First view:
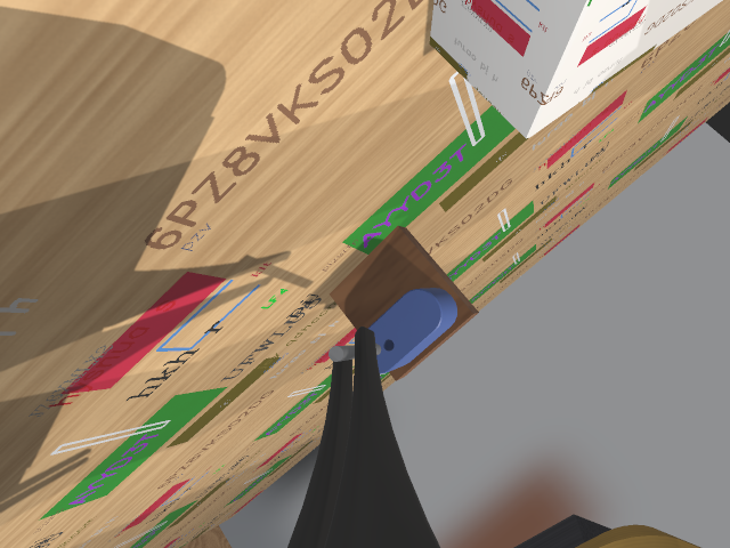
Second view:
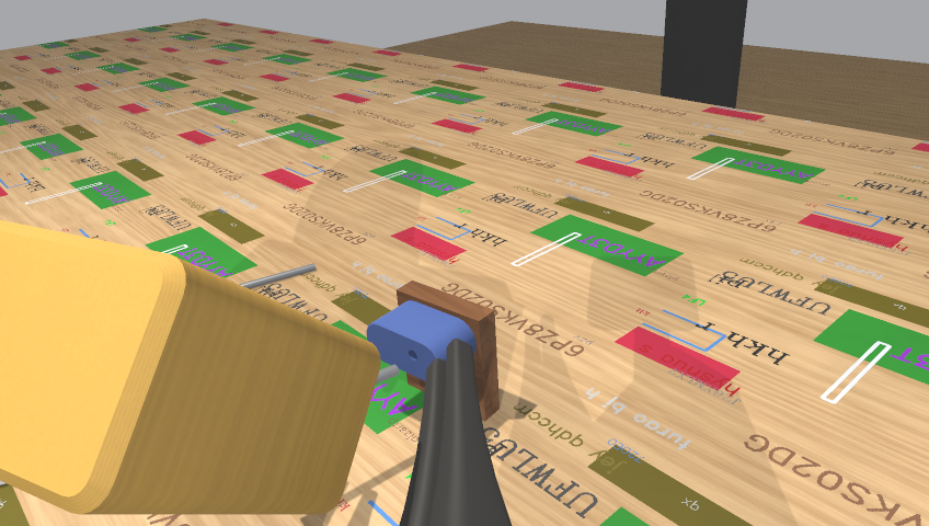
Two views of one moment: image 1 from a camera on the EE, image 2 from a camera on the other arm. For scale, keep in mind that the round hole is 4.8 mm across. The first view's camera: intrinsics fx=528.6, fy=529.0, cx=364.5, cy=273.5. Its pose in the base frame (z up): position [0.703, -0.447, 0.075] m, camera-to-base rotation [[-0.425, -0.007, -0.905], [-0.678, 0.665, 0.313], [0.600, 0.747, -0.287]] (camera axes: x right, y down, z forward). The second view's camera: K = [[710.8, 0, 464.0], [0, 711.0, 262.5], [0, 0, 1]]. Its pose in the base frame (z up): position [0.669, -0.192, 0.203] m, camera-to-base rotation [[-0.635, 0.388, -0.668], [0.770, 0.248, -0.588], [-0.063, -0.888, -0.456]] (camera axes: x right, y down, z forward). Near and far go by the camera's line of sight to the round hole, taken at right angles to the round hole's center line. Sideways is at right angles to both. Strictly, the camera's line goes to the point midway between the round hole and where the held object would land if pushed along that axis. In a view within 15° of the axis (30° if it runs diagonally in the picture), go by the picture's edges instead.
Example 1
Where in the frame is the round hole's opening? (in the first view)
(388, 345)
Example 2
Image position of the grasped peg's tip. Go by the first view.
(375, 349)
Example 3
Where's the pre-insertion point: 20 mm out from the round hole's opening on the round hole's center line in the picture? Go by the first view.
(367, 351)
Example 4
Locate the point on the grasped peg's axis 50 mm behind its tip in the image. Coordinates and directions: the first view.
(342, 353)
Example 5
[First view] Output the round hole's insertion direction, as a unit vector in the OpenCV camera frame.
[0.42, 0.01, 0.91]
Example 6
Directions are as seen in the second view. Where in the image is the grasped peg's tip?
(396, 369)
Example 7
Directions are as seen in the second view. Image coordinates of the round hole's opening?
(412, 355)
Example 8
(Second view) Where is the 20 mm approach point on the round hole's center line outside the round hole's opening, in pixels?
(377, 379)
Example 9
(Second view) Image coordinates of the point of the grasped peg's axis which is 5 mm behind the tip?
(385, 374)
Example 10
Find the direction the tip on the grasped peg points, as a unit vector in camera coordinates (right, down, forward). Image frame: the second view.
[0.80, -0.26, 0.54]
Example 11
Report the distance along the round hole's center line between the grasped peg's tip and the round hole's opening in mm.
11 mm
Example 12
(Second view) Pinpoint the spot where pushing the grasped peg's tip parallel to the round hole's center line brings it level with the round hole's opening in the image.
(414, 356)
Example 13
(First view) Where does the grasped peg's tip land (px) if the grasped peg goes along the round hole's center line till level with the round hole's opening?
(386, 346)
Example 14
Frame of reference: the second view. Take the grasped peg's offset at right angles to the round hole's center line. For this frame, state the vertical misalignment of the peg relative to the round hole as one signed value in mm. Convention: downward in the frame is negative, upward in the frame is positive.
-1 mm
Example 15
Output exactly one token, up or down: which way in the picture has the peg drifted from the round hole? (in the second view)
down
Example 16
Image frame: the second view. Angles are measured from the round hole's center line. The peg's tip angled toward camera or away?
toward
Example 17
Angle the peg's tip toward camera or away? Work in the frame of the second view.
away
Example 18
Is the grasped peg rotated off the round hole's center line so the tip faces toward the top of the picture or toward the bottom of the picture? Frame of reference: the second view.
down
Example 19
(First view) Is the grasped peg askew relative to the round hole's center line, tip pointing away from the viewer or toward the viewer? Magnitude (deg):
away, 14°
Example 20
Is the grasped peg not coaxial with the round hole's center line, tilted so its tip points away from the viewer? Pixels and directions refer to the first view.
yes
